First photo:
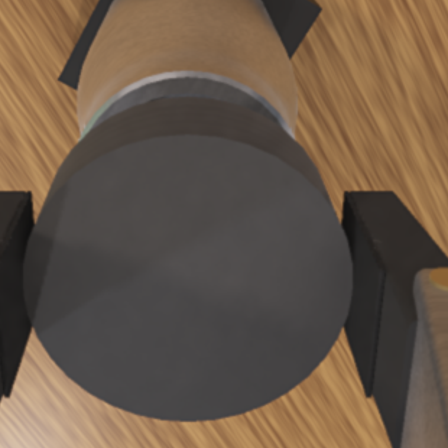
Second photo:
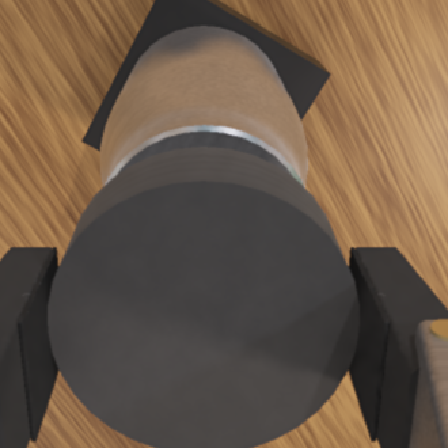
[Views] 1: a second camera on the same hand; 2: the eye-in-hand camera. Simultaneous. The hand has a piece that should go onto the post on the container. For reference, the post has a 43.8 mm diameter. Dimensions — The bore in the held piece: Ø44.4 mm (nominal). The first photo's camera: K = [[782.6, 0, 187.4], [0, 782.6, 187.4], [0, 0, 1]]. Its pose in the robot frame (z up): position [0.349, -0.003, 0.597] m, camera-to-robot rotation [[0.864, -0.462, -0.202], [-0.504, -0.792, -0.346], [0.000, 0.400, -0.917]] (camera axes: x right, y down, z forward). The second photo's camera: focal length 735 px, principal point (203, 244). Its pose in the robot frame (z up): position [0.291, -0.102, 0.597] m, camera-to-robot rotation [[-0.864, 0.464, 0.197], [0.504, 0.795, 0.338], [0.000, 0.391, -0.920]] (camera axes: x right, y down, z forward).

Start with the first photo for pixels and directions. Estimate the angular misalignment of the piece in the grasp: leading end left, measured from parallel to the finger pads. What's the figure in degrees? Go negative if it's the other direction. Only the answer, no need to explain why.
0

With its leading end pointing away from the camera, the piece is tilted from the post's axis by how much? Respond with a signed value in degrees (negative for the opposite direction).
0

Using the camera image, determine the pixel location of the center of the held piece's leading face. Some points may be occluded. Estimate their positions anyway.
(187, 234)

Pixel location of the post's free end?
(187, 185)

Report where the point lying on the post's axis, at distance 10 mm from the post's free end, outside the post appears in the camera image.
(187, 207)

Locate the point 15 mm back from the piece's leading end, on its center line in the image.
(187, 280)

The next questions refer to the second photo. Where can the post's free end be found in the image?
(204, 234)

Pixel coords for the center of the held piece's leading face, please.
(203, 278)

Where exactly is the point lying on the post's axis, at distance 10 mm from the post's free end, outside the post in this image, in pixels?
(204, 254)

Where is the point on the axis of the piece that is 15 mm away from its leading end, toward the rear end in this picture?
(203, 320)

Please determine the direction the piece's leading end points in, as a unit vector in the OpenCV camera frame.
[0.00, -0.39, 0.92]

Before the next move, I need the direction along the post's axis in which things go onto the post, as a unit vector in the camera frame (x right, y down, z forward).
[0.00, -0.39, 0.92]

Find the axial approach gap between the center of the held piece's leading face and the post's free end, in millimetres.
20.5 mm

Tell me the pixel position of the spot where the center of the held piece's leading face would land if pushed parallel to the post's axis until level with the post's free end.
(203, 233)

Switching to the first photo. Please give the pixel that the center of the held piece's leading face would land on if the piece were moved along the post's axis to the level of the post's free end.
(187, 185)
